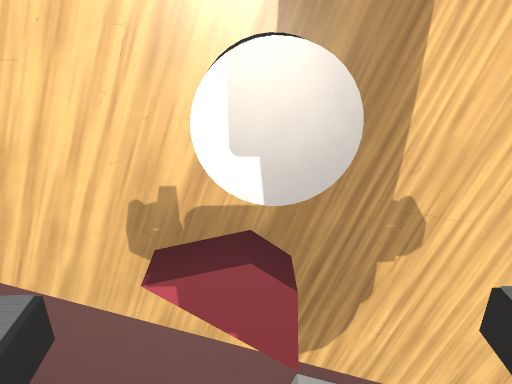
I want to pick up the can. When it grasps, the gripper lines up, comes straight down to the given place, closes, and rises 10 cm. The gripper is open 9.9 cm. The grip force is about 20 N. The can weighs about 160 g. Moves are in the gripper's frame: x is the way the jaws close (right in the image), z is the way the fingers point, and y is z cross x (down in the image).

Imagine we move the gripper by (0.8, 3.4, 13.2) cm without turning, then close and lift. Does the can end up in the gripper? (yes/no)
no

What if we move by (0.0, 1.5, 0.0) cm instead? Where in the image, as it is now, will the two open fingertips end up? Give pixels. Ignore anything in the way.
(63, 365) and (469, 356)

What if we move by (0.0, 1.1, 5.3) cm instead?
(123, 235) and (396, 231)
